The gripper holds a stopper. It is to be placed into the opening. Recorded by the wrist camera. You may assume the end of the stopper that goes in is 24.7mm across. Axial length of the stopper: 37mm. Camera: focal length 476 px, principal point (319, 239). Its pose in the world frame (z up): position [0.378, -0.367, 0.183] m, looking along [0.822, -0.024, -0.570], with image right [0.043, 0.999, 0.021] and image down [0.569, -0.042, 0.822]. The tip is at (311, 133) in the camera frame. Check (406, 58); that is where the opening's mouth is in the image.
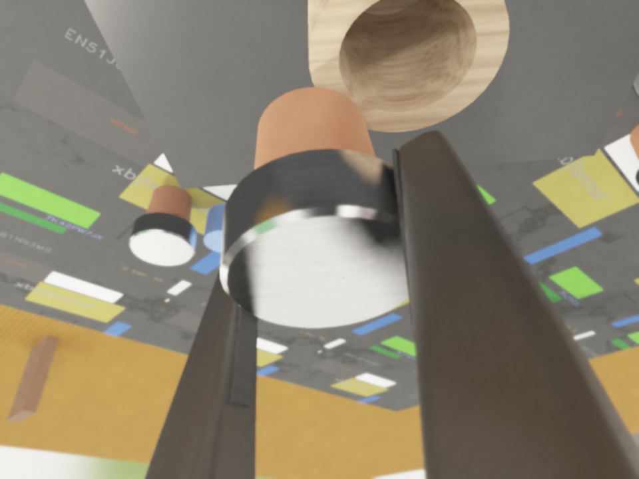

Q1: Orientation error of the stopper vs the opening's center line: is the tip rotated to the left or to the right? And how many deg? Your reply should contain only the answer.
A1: left, 4°
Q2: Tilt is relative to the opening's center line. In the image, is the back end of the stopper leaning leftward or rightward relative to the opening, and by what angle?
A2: Rightward, 4°
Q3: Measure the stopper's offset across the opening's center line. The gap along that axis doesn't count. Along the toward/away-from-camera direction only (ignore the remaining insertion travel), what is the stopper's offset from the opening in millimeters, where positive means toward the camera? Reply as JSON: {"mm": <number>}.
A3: {"mm": -14}
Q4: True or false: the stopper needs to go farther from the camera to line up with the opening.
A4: False
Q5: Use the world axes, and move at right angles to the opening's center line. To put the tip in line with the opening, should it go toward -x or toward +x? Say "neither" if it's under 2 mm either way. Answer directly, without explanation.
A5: -x
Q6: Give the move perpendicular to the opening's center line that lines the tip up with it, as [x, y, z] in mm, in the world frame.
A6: [-16.3, 18.4, 0.0]
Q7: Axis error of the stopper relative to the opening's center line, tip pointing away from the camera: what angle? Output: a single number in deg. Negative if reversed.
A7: 2
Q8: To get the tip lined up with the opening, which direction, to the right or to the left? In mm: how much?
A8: right, 20 mm
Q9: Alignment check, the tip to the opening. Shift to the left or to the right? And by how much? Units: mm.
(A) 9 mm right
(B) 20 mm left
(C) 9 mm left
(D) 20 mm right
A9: D
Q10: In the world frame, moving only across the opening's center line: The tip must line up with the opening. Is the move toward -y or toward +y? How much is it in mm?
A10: +y, 18 mm
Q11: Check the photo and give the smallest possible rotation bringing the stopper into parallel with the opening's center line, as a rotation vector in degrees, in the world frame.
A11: [3, 3, 0]
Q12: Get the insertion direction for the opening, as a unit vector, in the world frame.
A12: [0.00, 0.00, -1.00]
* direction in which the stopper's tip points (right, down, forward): [-0.08, -0.79, 0.61]
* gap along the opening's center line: 1 mm
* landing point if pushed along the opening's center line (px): (311, 130)
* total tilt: 4°
